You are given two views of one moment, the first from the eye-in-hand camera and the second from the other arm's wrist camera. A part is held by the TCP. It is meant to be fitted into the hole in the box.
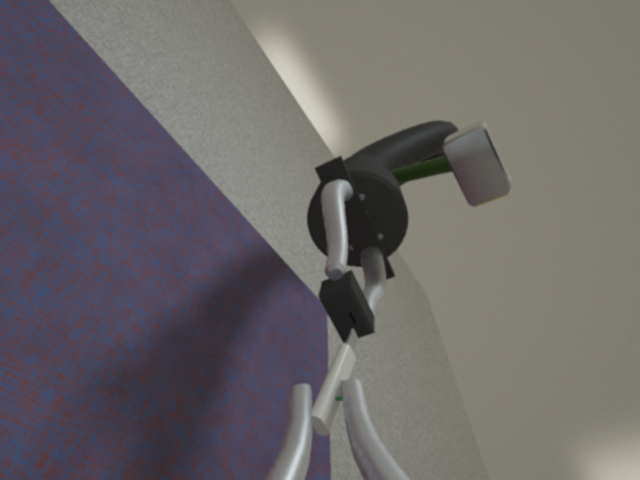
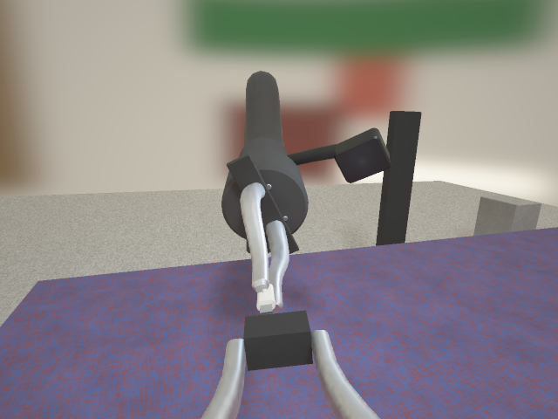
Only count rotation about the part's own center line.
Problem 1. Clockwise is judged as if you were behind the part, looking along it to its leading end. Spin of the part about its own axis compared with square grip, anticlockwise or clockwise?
anticlockwise
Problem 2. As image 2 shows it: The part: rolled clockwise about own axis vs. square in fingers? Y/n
yes
